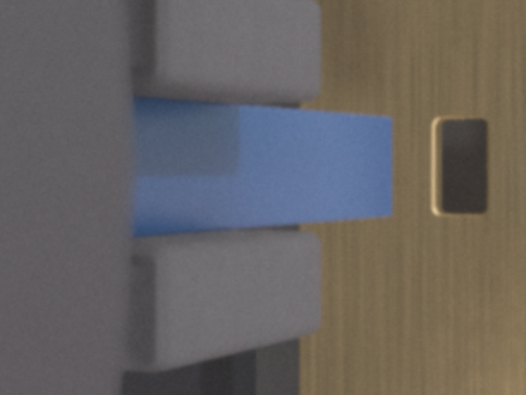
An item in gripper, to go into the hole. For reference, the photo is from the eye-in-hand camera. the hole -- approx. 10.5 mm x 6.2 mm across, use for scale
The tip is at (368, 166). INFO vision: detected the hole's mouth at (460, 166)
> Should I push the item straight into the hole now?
Yes. It's lined up and straight, so push it straight in.
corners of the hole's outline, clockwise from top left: (434, 118), (486, 117), (486, 214), (434, 214)
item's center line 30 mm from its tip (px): (160, 166)
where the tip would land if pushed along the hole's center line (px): (460, 166)
